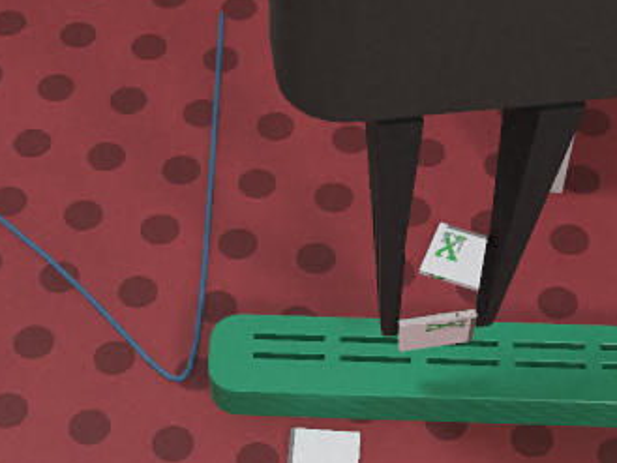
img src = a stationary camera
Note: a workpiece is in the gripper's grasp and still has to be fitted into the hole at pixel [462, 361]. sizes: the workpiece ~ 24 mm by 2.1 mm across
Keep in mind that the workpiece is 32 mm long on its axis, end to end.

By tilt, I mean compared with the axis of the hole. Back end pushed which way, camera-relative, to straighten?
Away from the camera.
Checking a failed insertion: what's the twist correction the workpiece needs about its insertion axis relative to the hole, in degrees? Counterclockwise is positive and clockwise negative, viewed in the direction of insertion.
-9°
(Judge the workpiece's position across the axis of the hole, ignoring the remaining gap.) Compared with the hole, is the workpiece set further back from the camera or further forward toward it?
Further forward
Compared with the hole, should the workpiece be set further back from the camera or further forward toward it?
Further back
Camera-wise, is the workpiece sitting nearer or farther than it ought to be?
nearer
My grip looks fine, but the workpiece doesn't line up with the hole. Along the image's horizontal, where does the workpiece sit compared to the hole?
To the left of it.
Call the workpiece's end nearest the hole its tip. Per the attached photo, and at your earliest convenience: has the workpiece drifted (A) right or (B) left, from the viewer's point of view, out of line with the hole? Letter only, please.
B
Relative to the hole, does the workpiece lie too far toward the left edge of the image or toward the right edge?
It lies too far toward the left edge.
